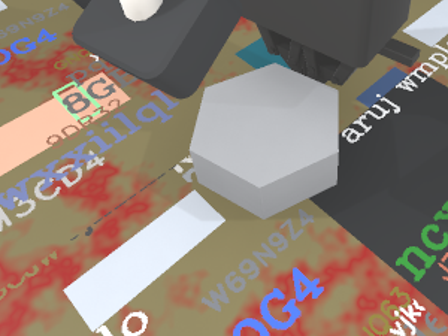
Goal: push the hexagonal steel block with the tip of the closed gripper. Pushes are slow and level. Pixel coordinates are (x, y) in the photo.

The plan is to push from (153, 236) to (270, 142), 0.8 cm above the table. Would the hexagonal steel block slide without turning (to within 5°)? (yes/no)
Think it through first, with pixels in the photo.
In the photo, it goes mostly right.
The center of mass is at (269, 135). Projected to the push's height, it's at (270, 142).
The push's line passes through the center of mass.
Pushing right, through the center of mass, slides it with almost no turn.
Answer: yes
